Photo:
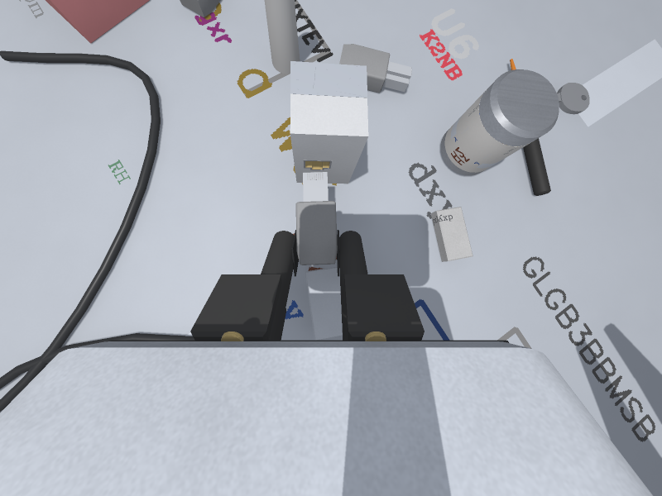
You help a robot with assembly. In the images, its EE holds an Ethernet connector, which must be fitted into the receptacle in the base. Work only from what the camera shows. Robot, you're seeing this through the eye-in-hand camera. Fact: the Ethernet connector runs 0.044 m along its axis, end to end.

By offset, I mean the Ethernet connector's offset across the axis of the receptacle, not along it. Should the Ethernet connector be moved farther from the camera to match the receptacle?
Yes

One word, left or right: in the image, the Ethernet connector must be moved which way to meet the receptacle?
right

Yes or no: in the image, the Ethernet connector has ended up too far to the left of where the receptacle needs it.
Yes

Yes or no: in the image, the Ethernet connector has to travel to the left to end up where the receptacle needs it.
No
